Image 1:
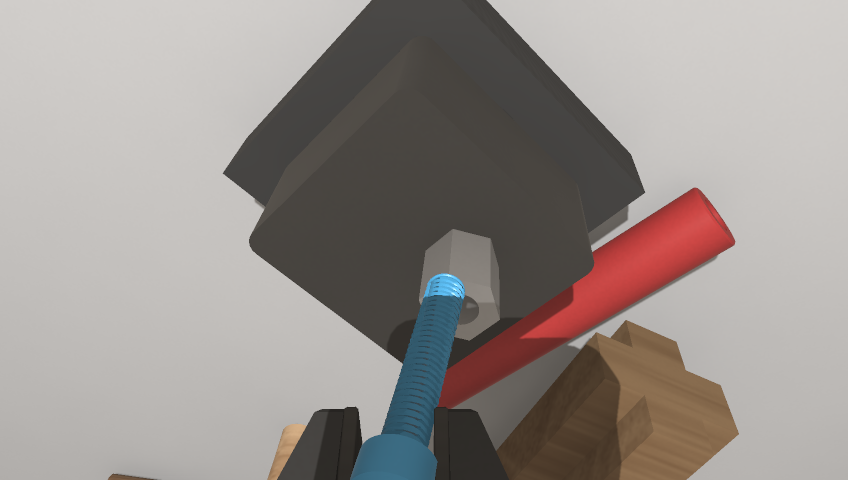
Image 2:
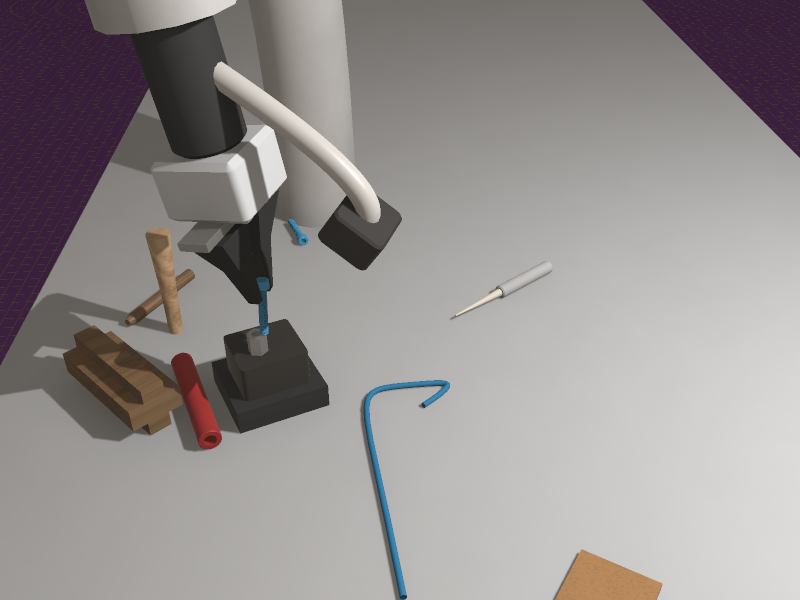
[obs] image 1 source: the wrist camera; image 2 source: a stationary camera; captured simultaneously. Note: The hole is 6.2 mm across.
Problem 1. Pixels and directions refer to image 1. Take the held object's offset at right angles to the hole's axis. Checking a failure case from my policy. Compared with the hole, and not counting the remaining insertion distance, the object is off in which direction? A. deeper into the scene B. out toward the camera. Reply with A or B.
B
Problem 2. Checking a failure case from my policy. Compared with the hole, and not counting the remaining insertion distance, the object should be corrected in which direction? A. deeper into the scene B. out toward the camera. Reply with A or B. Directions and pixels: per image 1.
A
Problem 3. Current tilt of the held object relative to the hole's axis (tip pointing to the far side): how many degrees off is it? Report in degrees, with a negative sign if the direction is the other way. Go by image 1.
0
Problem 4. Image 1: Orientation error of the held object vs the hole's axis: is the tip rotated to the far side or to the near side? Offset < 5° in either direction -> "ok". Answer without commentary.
ok
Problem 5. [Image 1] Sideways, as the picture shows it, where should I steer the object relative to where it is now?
Further right
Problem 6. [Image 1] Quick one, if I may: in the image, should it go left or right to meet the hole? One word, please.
right
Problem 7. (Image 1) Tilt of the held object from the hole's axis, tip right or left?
Right
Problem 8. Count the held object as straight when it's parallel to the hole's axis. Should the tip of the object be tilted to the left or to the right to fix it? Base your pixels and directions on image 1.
The tip should be tilted to the left.
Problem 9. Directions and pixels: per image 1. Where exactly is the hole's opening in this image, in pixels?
[459, 309]
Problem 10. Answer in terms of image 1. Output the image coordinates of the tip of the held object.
[446, 287]
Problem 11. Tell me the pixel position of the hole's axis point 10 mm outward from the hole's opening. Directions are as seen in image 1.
[456, 353]
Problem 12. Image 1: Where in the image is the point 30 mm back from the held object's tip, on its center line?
[404, 440]
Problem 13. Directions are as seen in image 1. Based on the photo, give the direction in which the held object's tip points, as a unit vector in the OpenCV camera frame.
[0.19, -0.55, 0.81]
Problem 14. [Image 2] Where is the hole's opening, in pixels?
[256, 333]
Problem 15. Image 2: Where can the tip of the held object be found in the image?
[264, 332]
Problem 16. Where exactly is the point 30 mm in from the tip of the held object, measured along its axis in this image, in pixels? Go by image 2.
[262, 292]
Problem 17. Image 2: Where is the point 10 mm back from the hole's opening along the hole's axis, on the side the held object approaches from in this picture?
[254, 321]
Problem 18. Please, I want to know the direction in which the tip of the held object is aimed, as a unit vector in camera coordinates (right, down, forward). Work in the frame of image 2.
[-0.03, 0.88, 0.47]
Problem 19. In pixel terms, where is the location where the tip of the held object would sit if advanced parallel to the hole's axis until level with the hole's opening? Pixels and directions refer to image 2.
[264, 333]
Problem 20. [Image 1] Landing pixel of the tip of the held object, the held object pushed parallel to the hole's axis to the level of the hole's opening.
[446, 286]
